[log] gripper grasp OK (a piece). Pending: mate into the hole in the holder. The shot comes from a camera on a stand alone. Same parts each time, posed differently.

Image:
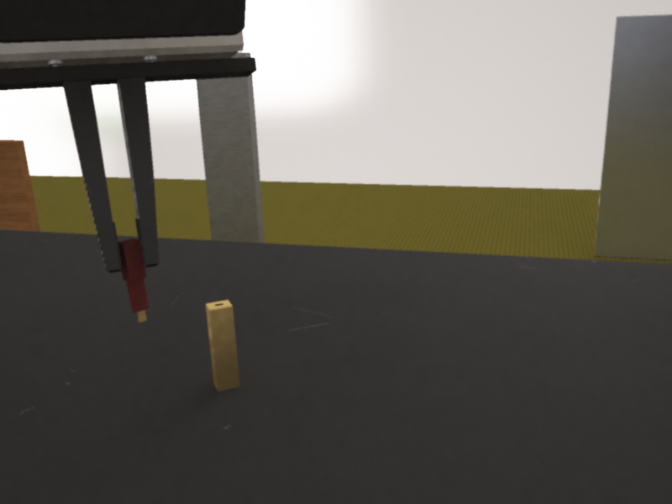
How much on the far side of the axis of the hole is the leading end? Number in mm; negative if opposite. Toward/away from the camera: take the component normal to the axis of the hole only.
-10
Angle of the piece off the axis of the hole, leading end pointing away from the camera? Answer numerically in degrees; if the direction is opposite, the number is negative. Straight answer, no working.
-4

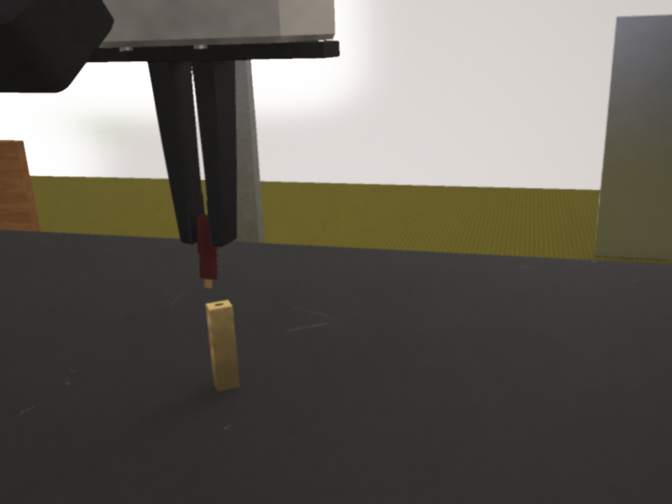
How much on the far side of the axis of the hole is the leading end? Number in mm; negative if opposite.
+4
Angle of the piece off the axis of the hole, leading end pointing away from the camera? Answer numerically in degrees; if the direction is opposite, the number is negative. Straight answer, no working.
+13

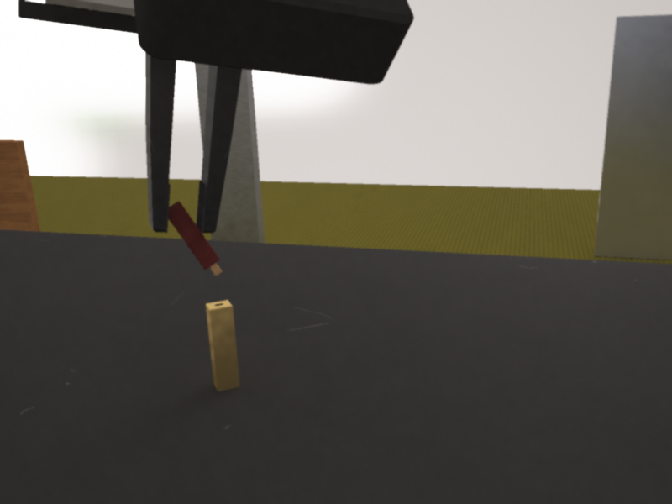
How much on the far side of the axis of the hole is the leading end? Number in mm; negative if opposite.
-7

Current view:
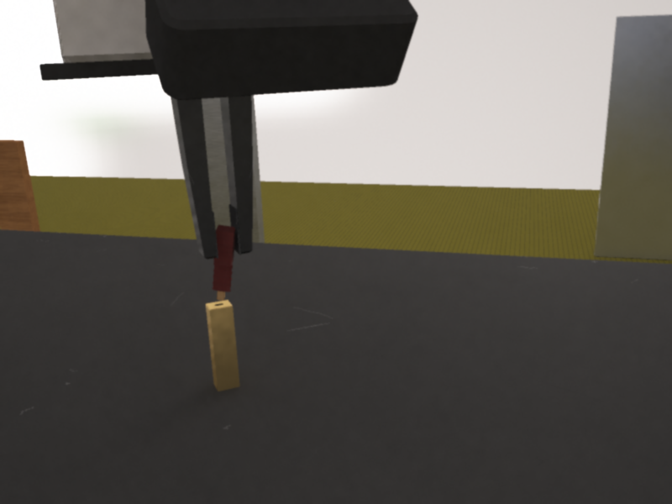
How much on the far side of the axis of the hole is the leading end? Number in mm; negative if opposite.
-1
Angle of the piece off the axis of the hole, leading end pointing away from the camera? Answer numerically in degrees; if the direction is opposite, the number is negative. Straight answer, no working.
+10
